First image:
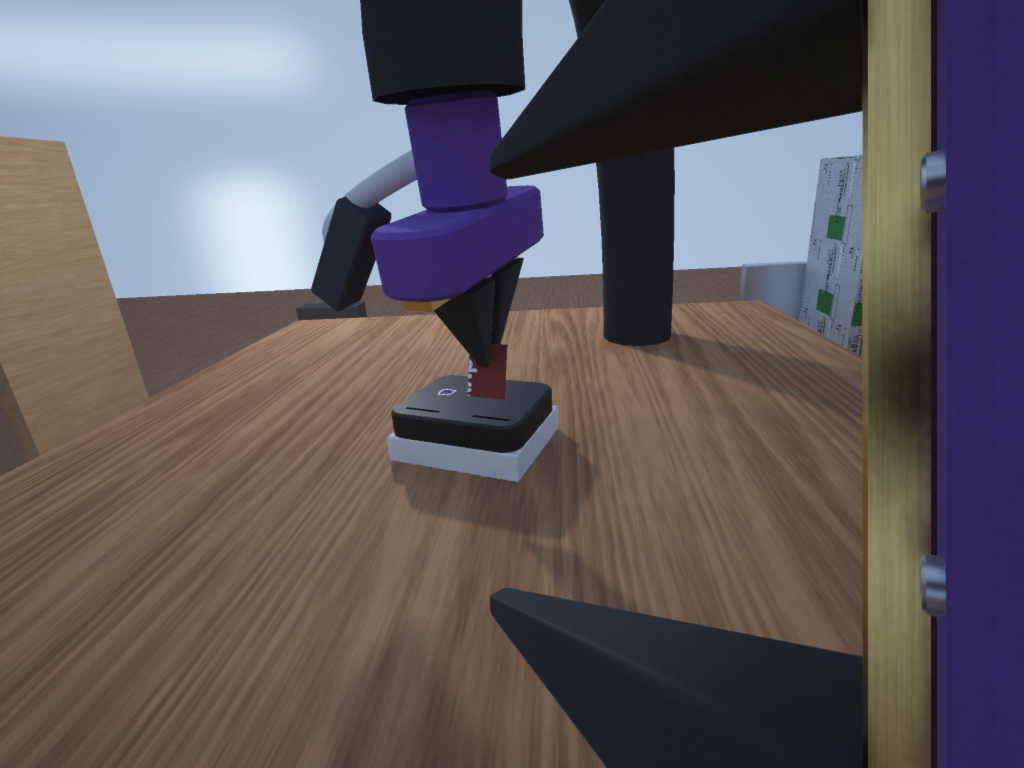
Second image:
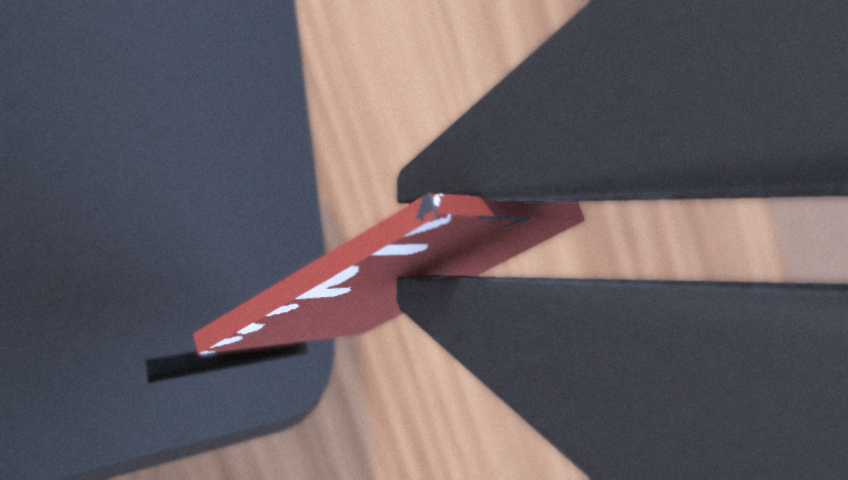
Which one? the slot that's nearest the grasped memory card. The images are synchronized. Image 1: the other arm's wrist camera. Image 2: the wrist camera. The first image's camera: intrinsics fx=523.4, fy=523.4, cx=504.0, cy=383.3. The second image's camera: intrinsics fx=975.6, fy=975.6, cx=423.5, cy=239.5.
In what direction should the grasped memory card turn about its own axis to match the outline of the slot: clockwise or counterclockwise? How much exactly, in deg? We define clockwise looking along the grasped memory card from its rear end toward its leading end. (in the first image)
Counterclockwise, 2.1 degrees

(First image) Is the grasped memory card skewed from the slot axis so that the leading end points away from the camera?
No

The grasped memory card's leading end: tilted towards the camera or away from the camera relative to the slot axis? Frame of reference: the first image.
Towards

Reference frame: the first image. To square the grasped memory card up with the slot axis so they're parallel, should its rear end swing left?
Yes

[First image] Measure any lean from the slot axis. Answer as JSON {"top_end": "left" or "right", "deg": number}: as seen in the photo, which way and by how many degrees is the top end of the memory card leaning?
{"top_end": "right", "deg": 7.2}

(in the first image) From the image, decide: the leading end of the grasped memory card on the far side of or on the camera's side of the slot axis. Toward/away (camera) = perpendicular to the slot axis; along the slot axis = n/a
Far side
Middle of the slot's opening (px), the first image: [490, 418]
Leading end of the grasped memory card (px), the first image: [485, 397]
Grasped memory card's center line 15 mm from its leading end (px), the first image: [487, 372]
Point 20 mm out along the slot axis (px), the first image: [488, 386]
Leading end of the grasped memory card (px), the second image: [284, 334]
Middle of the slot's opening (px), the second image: [233, 356]
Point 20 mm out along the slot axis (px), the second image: [362, 345]
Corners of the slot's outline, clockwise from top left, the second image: [145, 359], [305, 333], [308, 353], [148, 383]
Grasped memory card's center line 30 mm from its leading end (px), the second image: [499, 217]
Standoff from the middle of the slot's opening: 12.1 mm
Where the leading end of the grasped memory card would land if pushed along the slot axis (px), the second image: [210, 341]
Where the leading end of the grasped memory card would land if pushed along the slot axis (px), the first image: [487, 416]

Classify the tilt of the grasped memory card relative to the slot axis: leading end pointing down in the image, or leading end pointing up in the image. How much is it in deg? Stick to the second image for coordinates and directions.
Down, 16.5 degrees

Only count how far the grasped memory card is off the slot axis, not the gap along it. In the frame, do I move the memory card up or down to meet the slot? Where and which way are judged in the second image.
down

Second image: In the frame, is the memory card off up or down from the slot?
up
